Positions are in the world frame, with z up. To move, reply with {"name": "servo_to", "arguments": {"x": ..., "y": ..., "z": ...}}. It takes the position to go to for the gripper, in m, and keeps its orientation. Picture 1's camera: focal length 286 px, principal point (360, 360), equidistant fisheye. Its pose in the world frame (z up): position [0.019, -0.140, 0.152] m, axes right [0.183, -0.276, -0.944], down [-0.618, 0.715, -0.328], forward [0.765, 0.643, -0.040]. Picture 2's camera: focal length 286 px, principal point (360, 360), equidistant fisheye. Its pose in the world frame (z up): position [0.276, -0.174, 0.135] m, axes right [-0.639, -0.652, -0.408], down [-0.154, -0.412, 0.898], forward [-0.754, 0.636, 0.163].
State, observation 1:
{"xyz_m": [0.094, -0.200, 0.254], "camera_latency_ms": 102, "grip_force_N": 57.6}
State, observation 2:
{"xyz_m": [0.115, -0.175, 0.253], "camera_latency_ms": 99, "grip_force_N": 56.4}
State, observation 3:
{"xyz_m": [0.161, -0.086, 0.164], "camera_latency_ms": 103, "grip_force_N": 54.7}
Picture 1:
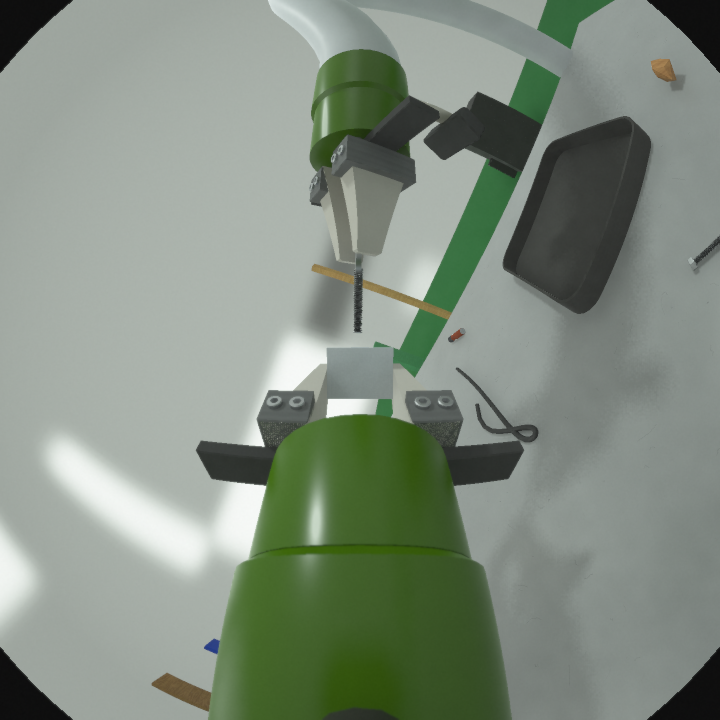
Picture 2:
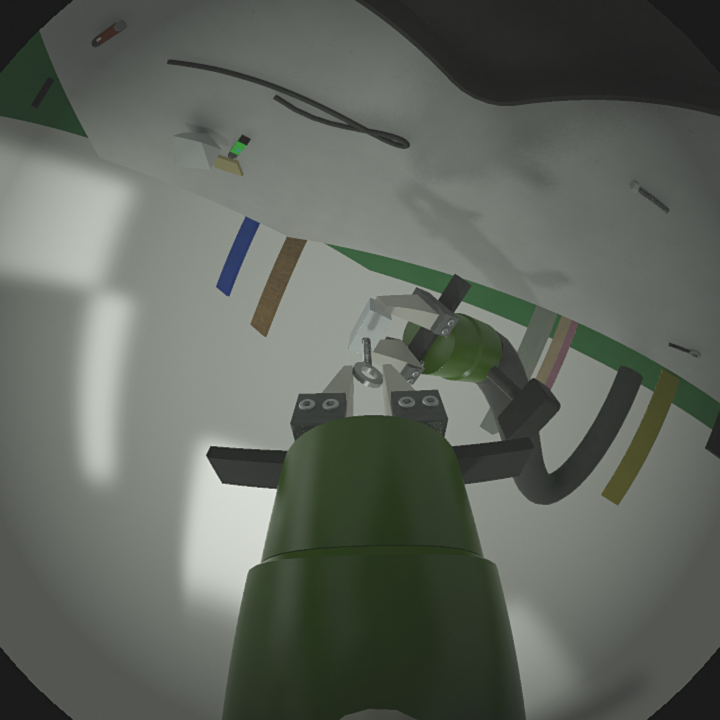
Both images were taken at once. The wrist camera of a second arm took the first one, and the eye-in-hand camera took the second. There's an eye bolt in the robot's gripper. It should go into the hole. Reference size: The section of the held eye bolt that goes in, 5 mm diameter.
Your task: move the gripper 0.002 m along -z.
{"name": "servo_to", "arguments": {"x": 0.161, "y": -0.086, "z": 0.162}}
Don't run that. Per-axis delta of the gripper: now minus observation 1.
[0.067, 0.114, -0.090]
